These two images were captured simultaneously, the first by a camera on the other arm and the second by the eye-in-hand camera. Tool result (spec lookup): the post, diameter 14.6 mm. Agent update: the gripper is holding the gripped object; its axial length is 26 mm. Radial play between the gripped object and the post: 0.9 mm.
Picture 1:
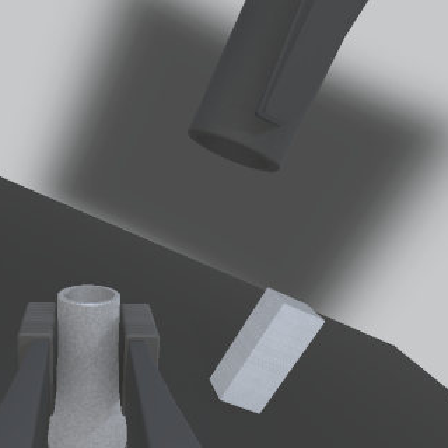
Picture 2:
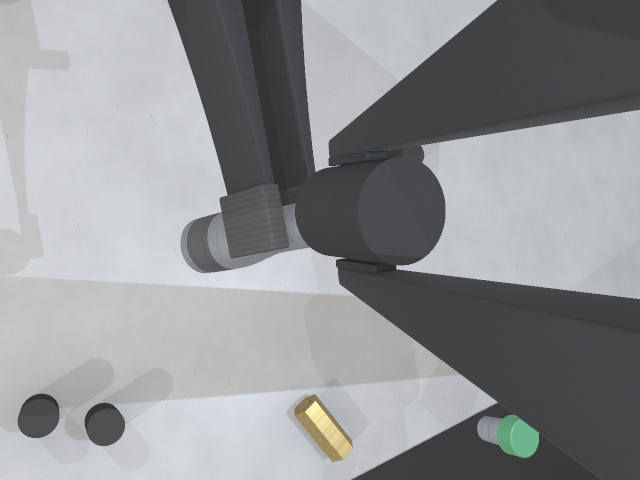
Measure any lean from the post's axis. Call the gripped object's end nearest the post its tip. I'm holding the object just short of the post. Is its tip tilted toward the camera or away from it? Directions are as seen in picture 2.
Away from the camera.
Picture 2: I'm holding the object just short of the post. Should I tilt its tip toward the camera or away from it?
Toward the camera.
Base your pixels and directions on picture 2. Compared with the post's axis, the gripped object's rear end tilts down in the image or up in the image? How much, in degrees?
Down, 6°
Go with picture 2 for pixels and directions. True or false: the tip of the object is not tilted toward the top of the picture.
False
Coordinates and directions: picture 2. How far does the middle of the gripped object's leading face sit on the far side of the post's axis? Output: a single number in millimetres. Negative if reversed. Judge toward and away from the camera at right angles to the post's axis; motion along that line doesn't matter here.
-29
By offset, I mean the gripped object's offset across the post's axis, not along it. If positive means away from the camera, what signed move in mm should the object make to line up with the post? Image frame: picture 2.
+29 mm
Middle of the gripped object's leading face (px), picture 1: [232, 152]
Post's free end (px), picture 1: [88, 294]
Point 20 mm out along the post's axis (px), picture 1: [90, 206]
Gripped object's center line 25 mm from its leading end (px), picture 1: [289, 28]
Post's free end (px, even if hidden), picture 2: [314, 222]
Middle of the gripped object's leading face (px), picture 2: [334, 211]
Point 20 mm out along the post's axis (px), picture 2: [366, 212]
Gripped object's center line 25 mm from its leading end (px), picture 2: [399, 211]
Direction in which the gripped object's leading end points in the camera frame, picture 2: [-0.46, -0.04, 0.89]
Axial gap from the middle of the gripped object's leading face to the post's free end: 32 mm
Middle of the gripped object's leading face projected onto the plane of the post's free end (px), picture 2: [243, 231]
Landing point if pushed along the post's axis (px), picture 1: [215, 295]
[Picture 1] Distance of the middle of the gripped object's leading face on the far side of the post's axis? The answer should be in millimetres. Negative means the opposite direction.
4
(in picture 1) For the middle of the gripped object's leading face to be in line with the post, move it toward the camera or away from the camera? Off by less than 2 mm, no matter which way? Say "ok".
Toward
